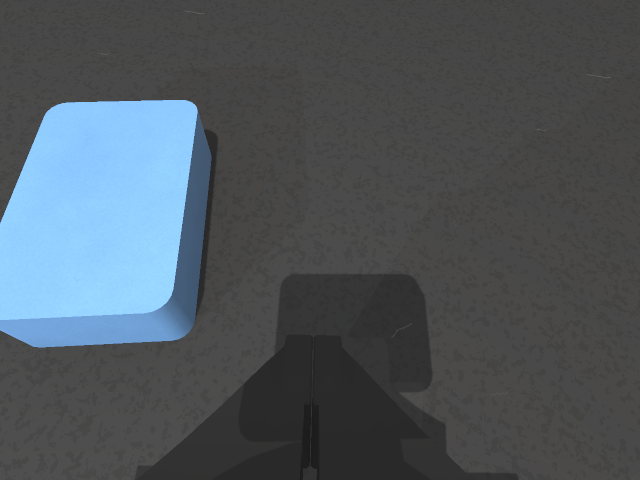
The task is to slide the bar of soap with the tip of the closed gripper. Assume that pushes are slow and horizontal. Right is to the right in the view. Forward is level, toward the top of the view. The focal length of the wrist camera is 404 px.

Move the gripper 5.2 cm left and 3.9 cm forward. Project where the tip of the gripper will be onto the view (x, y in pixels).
[149, 239]

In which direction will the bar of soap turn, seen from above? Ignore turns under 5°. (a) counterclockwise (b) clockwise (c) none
b
